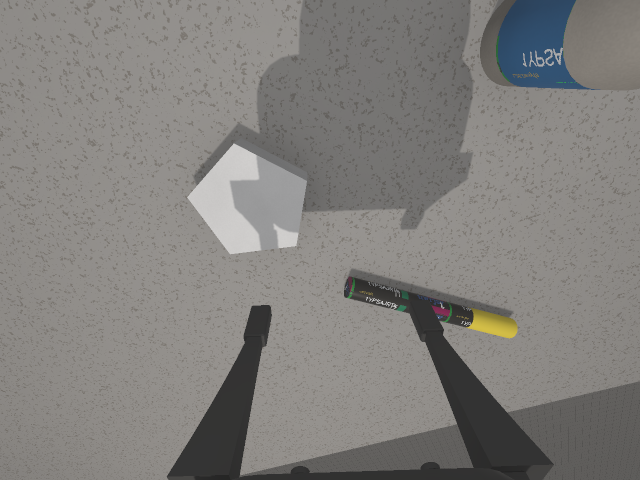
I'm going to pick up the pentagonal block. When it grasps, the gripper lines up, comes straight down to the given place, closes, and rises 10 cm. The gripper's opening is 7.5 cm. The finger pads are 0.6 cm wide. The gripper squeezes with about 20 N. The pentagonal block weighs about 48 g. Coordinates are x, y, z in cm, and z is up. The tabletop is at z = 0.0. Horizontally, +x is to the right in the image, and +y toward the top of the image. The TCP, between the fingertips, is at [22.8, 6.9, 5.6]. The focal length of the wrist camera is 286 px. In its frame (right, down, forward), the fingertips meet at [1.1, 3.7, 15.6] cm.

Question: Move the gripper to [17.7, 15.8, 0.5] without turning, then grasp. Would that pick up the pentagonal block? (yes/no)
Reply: no

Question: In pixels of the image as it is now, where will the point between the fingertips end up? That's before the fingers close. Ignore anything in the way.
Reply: [245, 119]

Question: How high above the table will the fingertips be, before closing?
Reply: 0.5 cm

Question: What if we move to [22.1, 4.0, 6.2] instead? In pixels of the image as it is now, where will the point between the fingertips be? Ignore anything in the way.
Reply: [326, 353]
